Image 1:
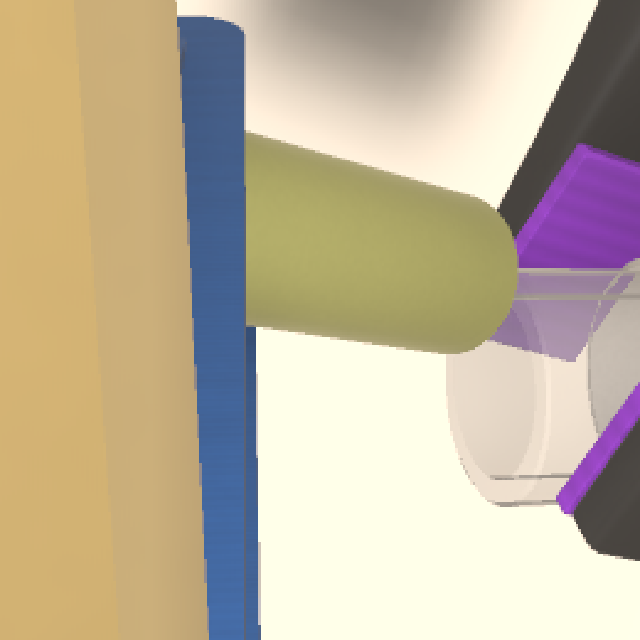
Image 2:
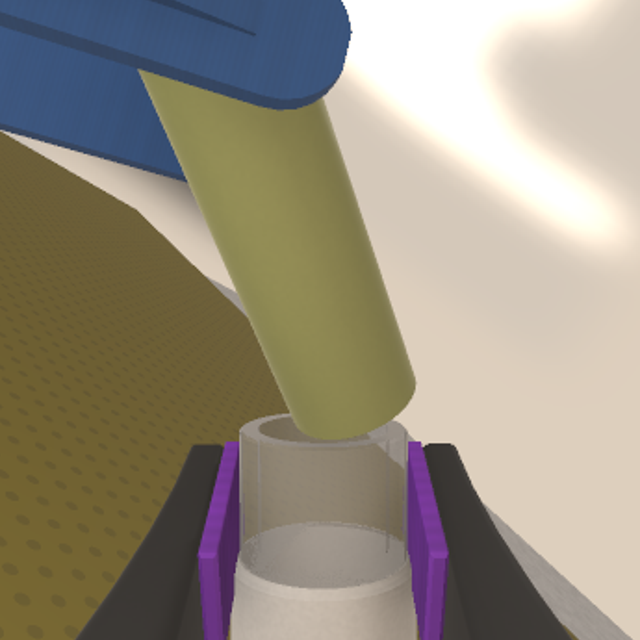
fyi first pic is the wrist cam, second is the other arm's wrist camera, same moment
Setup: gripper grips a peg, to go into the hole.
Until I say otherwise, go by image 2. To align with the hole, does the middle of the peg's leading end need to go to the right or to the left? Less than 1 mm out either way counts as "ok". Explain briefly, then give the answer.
Tip at (353, 396), hole at (323, 427)
Gap along the axis ≈ 6.9 mm
Pushed straight in, it lands at (353, 447)
Its miss has a component of 29.8 px to the right
Scale that way ≈ 7.05 px/mm
Offset = 29.8 / 7.05 = 4.2 mm
So: Left

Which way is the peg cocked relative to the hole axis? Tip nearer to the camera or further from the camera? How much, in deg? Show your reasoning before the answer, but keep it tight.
If it were straight, the peg would be seen about 80° from end-on
It's seen about 56° from end-on
Its tail end leans 80 - 56 = 24° nearer to the camera, so its tip points further from the camera
So: 24° further

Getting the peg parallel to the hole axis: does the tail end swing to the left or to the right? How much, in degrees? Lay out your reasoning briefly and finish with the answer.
Tip at (353, 396)
30 mm back along its center line: (273, 189)
If it were straight, that would be at (354, 167)
The difference has a component of 77.1 px to the left
At about 8.24 px/mm, that's 77.1 / 8.24 = 9.4 mm
Its tail end leans asin(9.4 / 30) = 18° that way, so its tip points to the right
So: 18° right

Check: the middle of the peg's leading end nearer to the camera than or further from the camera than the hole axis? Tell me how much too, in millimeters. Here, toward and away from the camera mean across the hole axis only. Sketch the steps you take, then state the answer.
Image 2: tip at (353, 396), hole at (323, 427)
Image 1: tip at (450, 272), hole at (492, 385)
Let g be the gap along the axis, d the offset away from image 2's camera, and s the offset to the right in image 2
s ≈ 4.2 mm
In image 2 it looks 4.1 mm out along the axis: 0.98 g + 0.22 d = 4.1
In image 1 it looks -11.7 mm across the axis (down is positive): 0.73 d - 0.69 s = -11.7
Solving: g = 6.9 mm, d = -12.1 mm
So: 12.1 mm nearer

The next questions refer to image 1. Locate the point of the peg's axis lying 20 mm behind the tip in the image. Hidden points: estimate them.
(331, 247)

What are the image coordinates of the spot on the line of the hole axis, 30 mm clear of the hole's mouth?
(228, 390)

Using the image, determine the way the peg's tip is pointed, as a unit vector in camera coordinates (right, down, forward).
[0.65, 0.26, 0.72]

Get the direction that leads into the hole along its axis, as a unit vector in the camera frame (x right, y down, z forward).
[0.94, 0.07, 0.32]

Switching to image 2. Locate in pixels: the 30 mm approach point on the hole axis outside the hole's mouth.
(323, 226)

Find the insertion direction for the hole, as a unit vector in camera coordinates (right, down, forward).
[0.00, 1.00, 0.08]

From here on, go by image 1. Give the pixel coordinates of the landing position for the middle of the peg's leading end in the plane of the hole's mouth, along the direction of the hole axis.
(508, 273)

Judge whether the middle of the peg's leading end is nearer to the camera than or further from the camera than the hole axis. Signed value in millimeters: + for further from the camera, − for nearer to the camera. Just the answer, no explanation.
-4.7
